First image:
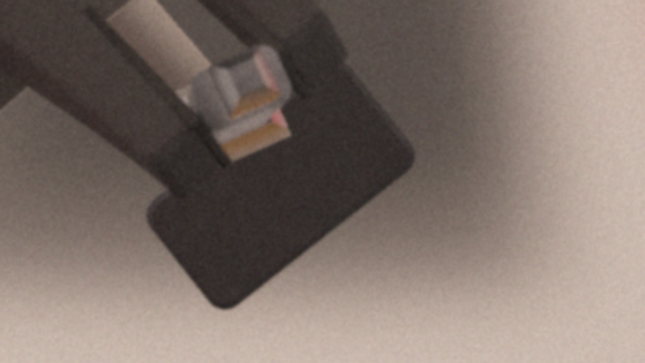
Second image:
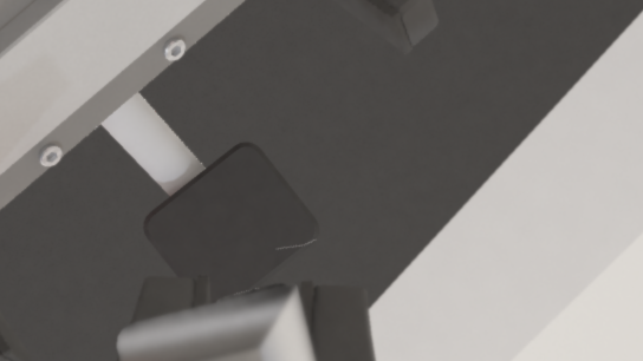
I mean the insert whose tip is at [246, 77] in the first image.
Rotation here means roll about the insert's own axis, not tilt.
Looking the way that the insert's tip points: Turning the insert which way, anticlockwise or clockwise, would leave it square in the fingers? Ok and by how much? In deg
Clockwise, 17°

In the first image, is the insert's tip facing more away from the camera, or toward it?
Toward
